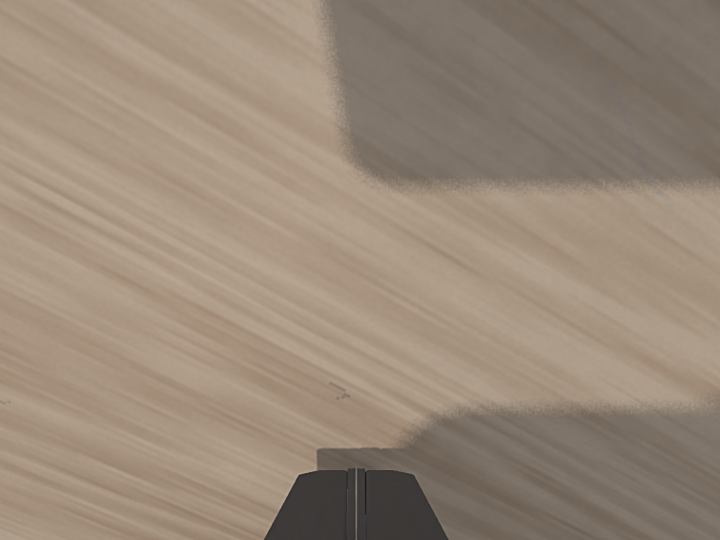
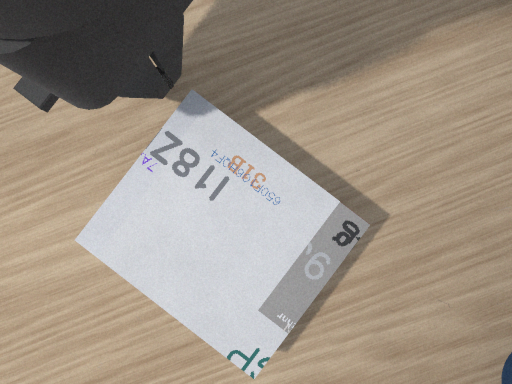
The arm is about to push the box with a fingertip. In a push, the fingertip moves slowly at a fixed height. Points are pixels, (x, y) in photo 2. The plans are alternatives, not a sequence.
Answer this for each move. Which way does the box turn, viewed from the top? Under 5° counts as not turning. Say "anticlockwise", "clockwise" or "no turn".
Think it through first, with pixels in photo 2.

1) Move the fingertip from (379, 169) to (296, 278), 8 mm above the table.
Center of mass: (225, 230)
Looking along the push, its line passes 47 mm left of the center of mass.
Pushing on the left turns it clockwise.
Answer: clockwise

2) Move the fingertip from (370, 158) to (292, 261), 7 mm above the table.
Center of mass: (225, 230)
Looking along the push, its line passes 39 mm left of the center of mass.
Pushing on the left turns it clockwise.
Answer: clockwise

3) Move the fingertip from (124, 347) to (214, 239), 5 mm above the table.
Center of mass: (225, 230)
Looking along the push, its line passes 2 mm left of the center of mass.
That leaves almost no lever to turn it.
Answer: no turn
